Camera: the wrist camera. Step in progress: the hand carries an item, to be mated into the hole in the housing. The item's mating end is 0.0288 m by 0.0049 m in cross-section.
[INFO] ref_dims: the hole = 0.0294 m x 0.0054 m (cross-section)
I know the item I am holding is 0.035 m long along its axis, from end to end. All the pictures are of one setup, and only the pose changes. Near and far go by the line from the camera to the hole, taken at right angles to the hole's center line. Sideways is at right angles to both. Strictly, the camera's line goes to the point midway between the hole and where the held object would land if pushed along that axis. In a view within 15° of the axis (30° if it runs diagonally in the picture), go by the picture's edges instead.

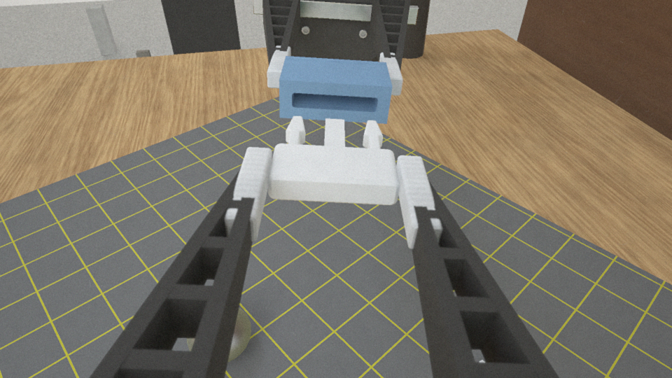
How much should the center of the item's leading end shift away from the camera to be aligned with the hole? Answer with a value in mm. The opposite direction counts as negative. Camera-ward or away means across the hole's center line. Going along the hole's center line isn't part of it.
0.0
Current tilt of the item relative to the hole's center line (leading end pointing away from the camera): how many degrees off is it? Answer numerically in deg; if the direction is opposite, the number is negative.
0.0
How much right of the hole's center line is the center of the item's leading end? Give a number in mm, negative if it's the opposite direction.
0.0
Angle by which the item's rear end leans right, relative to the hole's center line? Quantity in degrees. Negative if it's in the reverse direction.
0.0
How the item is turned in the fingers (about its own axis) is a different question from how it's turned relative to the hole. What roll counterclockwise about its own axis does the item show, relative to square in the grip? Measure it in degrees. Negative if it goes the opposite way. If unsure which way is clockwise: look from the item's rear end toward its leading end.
0.0
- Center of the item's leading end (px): (334, 125)
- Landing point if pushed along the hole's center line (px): (334, 102)

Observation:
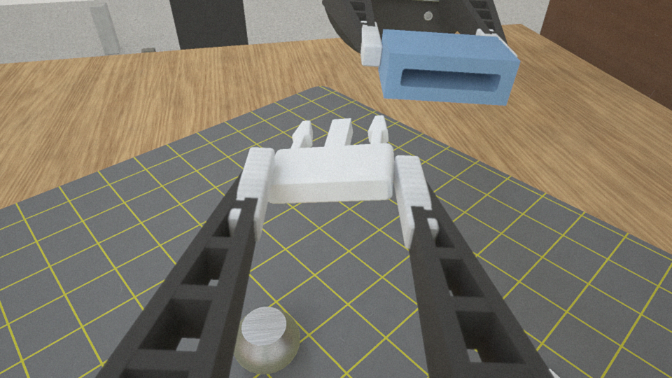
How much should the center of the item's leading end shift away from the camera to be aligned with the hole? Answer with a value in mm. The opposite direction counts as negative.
-4.0
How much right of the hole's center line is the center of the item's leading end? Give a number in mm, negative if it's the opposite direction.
-34.4
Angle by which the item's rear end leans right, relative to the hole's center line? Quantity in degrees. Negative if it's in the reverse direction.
-7.6
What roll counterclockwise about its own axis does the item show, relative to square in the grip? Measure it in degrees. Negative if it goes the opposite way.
12.4
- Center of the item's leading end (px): (343, 125)
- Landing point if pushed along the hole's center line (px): (343, 122)

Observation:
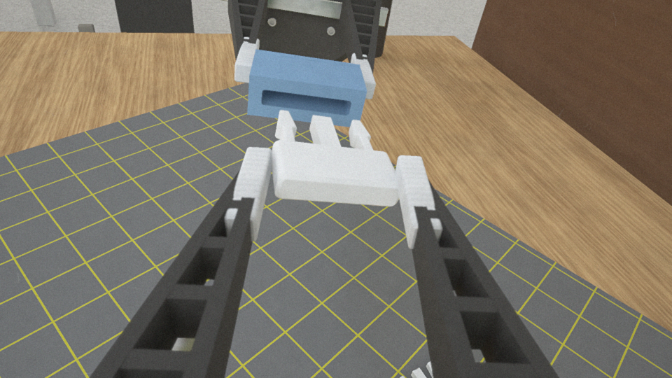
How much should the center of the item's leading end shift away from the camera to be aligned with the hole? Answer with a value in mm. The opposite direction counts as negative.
-1.1
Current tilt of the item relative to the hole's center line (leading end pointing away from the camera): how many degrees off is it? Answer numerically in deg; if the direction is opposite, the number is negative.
-2.0
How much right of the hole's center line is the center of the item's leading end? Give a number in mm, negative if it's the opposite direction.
4.0
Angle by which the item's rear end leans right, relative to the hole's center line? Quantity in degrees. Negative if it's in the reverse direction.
7.1
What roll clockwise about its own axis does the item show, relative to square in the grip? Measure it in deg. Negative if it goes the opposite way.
10.8
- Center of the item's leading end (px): (319, 122)
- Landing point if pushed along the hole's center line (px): (318, 105)

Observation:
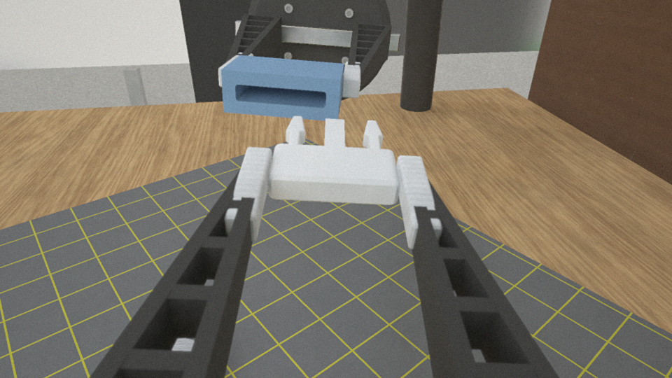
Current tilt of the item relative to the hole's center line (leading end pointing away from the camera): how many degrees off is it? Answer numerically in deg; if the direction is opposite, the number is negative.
-6.6
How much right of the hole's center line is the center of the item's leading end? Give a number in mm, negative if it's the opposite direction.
19.1
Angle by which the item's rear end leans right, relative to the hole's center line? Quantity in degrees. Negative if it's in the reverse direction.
6.1
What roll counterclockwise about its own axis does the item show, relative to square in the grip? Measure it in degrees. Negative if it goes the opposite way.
0.0
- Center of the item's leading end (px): (334, 125)
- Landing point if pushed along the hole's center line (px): (335, 117)

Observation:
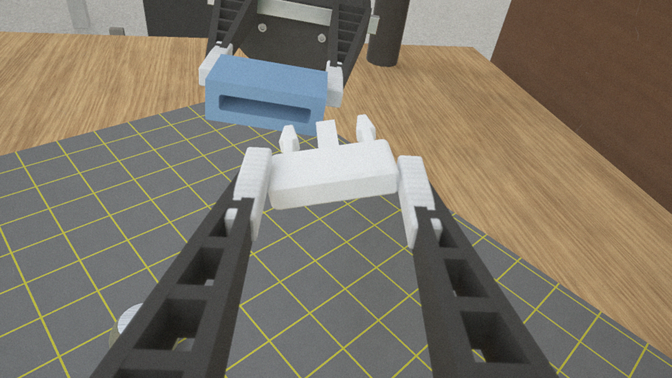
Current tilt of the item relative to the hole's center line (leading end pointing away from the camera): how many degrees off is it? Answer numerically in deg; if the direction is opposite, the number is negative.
2.3
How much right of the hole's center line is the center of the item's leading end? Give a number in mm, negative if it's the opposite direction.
19.9
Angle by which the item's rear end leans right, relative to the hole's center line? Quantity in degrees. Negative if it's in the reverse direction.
4.4
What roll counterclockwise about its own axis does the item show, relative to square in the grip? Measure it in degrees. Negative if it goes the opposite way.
10.3
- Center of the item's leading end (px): (326, 127)
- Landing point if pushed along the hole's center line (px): (326, 117)

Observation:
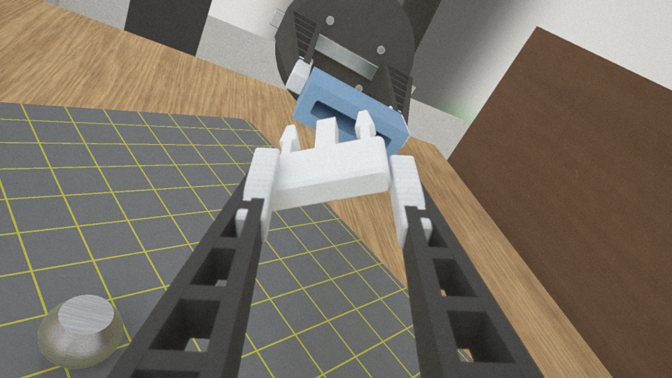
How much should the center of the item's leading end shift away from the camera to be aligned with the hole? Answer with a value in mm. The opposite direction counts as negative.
4.6
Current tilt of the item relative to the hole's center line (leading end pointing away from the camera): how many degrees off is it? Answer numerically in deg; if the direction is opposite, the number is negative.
-8.7
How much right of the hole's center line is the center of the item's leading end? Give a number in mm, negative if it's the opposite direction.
-7.7
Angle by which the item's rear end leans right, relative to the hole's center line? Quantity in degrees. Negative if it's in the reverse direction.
-0.3
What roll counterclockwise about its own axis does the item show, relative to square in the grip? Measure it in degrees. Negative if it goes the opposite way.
16.1
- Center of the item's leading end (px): (327, 124)
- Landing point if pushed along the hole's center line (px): (328, 114)

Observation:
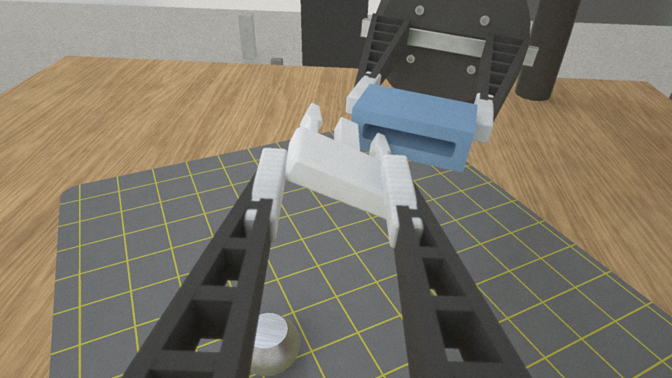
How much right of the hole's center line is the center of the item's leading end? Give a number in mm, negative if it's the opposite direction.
-19.3
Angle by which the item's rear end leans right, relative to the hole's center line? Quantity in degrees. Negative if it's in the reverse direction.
17.2
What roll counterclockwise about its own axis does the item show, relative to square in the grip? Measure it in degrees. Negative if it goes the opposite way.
-22.8
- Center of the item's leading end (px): (346, 125)
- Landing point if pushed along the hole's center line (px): (349, 120)

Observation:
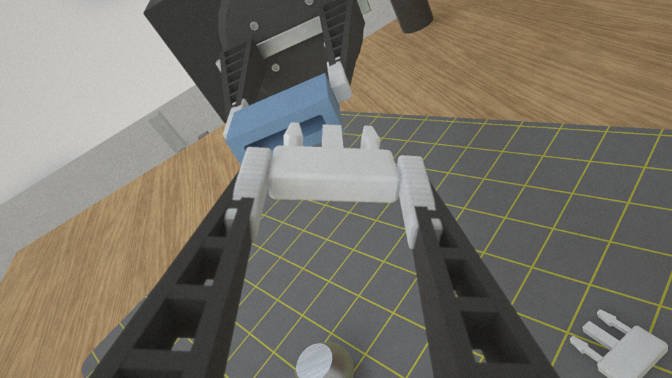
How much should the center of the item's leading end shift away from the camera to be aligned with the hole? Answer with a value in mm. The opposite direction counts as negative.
6.6
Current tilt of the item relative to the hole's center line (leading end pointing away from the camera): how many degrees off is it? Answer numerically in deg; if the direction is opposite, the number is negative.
3.0
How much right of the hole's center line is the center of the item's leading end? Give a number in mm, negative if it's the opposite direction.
15.2
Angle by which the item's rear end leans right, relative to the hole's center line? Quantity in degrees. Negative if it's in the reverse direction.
-2.1
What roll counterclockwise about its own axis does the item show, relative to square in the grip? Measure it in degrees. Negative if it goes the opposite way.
0.2
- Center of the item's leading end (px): (331, 131)
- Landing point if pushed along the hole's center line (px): (329, 118)
